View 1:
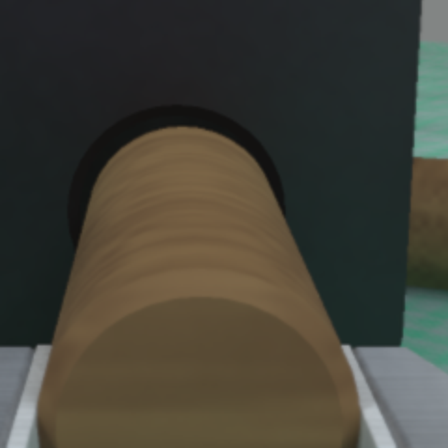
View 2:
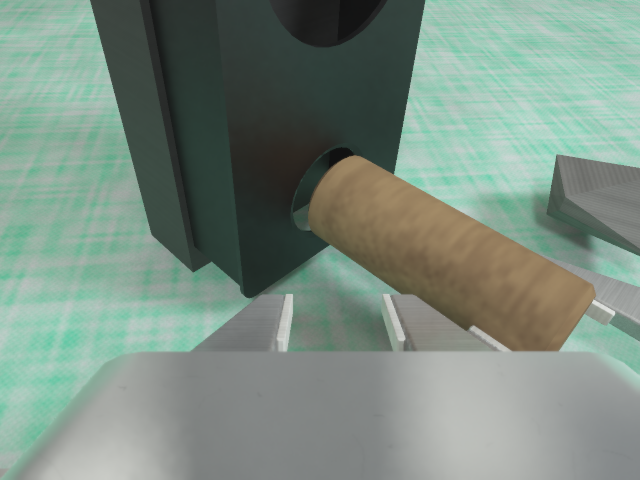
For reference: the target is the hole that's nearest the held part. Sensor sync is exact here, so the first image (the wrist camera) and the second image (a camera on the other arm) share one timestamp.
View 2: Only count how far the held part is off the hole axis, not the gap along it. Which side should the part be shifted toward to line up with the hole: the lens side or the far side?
the lens side
